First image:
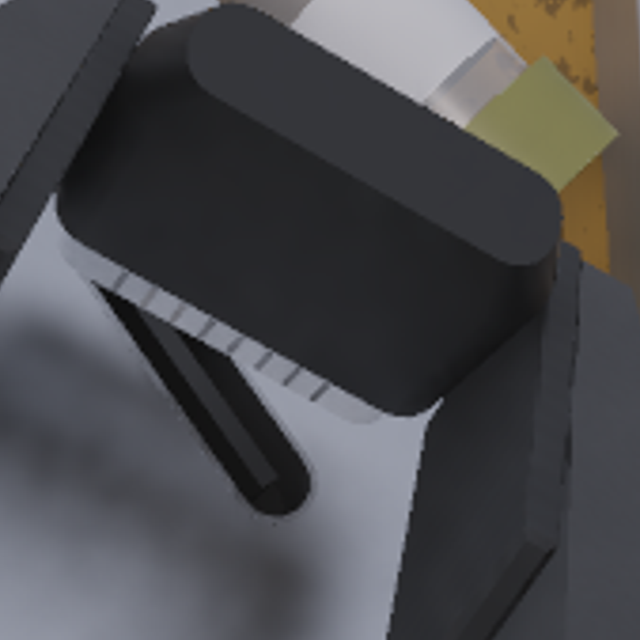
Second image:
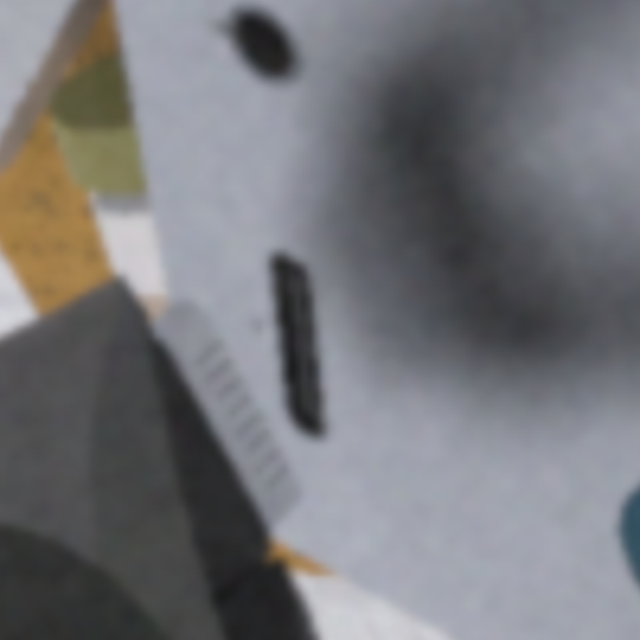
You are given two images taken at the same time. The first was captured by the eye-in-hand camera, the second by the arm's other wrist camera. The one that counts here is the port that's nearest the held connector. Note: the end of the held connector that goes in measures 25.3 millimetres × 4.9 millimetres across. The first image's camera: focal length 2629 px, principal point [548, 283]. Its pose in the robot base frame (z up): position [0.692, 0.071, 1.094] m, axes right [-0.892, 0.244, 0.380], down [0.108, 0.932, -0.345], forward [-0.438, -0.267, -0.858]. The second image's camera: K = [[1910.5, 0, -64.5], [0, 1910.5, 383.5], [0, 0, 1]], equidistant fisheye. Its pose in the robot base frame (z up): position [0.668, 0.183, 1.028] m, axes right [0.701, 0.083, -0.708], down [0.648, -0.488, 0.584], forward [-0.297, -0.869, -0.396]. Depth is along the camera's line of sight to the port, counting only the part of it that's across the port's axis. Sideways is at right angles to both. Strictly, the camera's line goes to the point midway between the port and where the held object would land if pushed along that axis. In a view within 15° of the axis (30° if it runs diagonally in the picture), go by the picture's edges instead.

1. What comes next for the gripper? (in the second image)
Roll the held connector 28 degrees clockwise, as seen from its tail end. Then push it straight in.
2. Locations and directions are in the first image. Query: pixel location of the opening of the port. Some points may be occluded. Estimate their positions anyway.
[191, 362]
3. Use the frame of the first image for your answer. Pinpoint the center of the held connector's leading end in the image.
[227, 318]
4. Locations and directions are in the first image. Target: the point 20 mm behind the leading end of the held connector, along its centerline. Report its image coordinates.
[316, 209]
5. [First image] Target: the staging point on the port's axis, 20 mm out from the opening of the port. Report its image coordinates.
[273, 262]
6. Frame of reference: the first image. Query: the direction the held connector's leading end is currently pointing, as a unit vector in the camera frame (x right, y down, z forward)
[-0.38, 0.35, 0.86]
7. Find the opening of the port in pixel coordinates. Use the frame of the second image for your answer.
[298, 349]
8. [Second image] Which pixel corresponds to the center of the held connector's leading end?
[242, 401]
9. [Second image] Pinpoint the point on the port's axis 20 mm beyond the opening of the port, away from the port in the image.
[171, 467]
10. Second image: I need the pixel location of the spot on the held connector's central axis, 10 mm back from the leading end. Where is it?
[176, 461]
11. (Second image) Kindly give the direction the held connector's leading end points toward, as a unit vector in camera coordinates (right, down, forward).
[0.71, -0.58, 0.40]
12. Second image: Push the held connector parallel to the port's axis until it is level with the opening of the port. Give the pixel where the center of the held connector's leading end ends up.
[298, 349]
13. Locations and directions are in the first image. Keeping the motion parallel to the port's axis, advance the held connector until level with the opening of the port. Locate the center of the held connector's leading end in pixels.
[191, 361]
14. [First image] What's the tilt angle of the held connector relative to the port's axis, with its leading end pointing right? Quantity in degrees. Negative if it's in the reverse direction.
0
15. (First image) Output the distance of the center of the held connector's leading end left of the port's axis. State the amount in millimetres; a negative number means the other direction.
0.0
